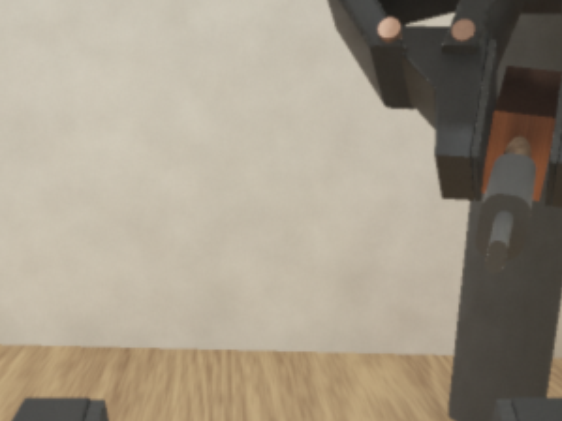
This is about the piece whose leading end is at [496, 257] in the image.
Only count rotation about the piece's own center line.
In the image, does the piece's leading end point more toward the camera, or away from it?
Toward
